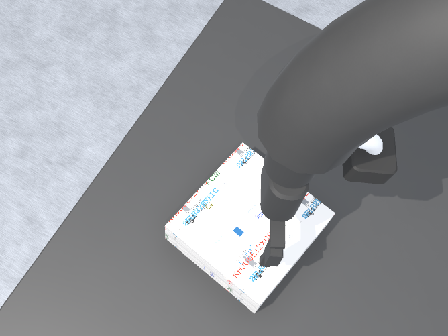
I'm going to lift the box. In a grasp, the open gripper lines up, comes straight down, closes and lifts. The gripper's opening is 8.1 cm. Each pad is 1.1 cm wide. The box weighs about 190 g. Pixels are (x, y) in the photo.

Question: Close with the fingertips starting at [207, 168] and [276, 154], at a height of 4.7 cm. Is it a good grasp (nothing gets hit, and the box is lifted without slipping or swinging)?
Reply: No.
